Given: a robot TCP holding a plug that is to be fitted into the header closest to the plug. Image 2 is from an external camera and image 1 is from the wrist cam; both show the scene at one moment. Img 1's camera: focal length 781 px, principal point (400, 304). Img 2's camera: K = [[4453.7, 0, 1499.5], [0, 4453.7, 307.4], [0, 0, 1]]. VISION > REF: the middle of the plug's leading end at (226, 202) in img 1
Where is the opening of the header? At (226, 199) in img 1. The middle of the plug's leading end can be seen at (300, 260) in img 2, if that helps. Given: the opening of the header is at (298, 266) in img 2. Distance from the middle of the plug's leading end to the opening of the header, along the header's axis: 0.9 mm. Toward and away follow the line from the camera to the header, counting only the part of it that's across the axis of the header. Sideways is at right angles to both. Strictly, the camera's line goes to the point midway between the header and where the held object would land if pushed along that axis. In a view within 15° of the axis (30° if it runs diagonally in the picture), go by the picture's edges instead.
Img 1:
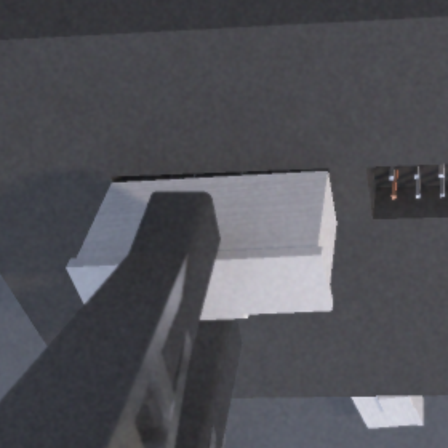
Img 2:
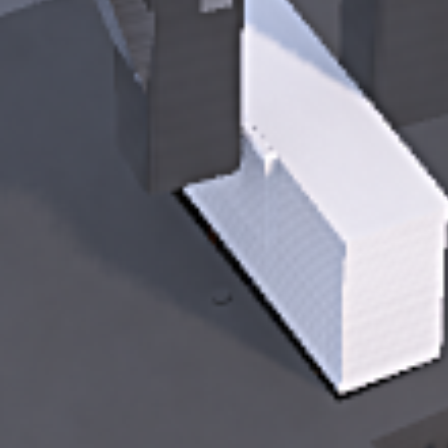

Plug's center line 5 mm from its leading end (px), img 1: (221, 220)
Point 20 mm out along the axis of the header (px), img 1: (202, 283)
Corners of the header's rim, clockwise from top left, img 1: (110, 176), (328, 168), (337, 220), (132, 227)
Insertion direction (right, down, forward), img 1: [0.04, -0.74, 0.67]
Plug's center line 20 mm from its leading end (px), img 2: (302, 115)
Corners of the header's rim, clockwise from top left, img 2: (159, 176), (261, 137), (442, 358), (337, 402)
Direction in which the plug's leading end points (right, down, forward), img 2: [-0.19, 0.70, 0.69]
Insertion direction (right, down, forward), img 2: [-0.13, 0.70, 0.70]
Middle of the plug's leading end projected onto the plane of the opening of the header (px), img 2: (301, 267)
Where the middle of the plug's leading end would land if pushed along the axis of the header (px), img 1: (227, 198)

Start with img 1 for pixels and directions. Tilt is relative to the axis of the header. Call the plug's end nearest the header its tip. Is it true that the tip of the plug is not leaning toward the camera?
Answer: Yes

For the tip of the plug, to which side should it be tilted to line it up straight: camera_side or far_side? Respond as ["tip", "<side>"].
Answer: ["tip", "camera_side"]

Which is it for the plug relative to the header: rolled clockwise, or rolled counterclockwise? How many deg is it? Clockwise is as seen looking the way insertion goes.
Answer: 0°

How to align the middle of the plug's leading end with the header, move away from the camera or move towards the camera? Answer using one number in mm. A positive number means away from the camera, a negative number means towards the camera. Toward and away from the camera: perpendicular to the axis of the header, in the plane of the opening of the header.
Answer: 0.2

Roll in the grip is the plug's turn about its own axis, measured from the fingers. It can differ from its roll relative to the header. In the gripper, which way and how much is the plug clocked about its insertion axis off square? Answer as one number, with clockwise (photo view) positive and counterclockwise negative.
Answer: -4°

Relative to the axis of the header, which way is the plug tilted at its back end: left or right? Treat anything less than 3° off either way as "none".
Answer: none
